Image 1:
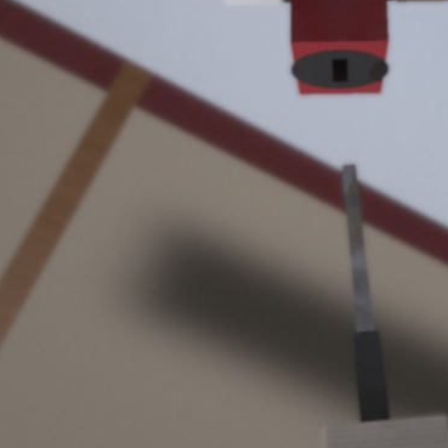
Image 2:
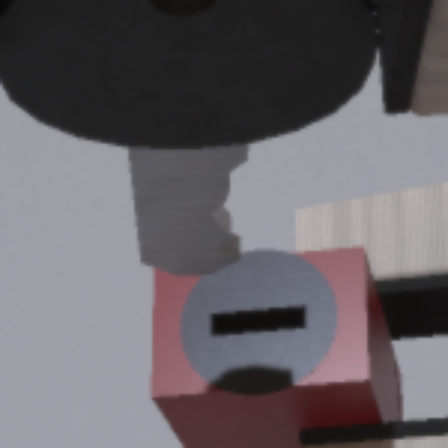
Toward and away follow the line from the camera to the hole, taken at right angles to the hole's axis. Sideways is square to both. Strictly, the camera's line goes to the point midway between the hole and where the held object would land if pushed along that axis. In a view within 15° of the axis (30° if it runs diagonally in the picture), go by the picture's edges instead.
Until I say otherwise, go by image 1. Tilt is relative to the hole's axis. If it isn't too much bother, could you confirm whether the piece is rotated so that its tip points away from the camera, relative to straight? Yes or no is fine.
Yes

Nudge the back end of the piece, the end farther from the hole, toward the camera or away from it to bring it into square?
Away from it

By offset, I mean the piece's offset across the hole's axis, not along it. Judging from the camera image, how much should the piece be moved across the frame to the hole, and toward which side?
1 mm toward the left

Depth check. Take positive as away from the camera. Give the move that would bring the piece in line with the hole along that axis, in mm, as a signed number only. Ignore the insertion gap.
-3

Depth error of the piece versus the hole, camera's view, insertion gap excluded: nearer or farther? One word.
farther

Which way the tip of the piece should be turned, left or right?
It should be turned to the right.

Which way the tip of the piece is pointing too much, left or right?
It points too much to the left.
